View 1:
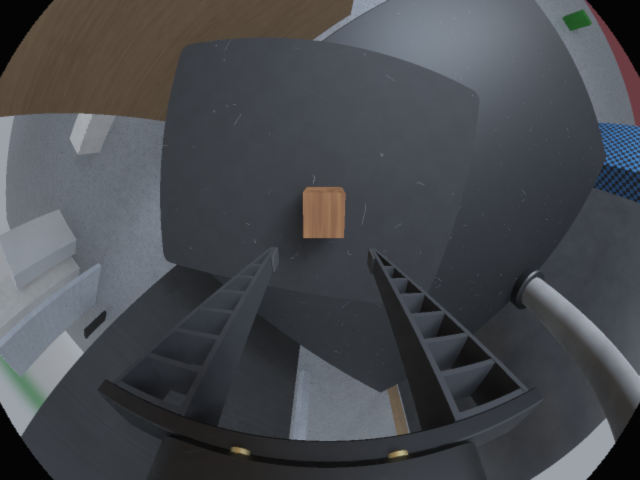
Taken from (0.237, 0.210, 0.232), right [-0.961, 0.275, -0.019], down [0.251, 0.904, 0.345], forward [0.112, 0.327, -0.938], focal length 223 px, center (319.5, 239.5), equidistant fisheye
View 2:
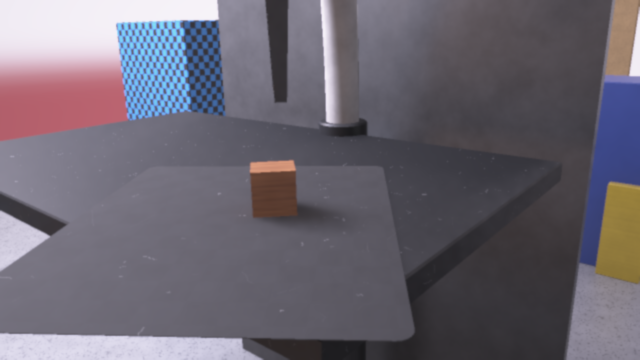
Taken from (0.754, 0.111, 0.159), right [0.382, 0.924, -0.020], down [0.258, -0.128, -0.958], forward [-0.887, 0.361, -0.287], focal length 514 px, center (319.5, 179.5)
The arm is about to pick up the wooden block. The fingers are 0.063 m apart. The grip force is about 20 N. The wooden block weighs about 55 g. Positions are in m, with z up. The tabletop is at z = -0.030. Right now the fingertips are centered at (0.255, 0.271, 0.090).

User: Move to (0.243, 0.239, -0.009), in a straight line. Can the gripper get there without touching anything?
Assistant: Yes
